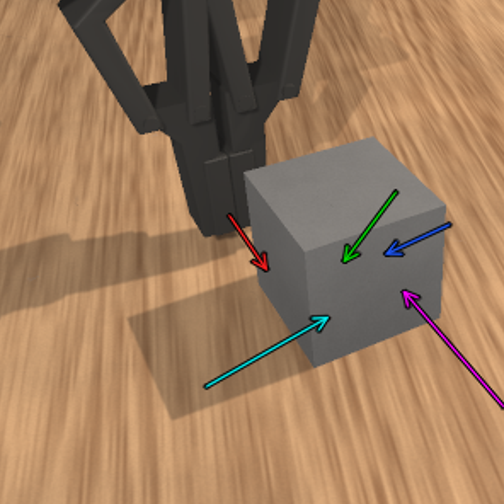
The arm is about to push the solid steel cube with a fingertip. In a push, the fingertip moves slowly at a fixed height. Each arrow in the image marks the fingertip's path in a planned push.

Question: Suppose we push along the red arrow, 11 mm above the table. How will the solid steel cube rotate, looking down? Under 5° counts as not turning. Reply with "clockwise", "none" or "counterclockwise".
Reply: counterclockwise
